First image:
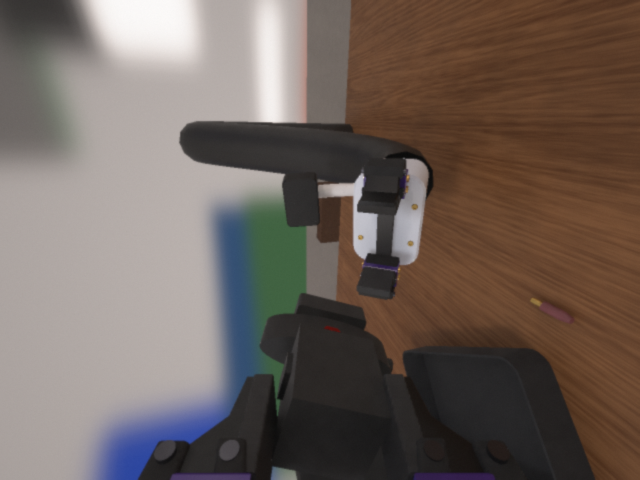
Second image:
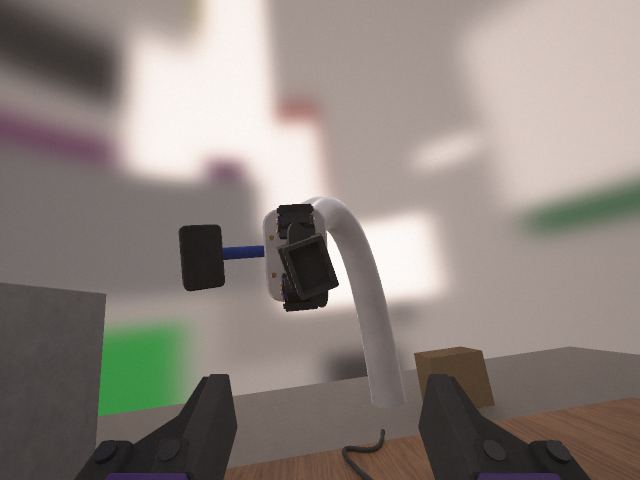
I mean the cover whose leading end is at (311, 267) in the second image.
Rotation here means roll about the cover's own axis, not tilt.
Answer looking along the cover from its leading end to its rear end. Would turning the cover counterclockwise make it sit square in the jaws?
No
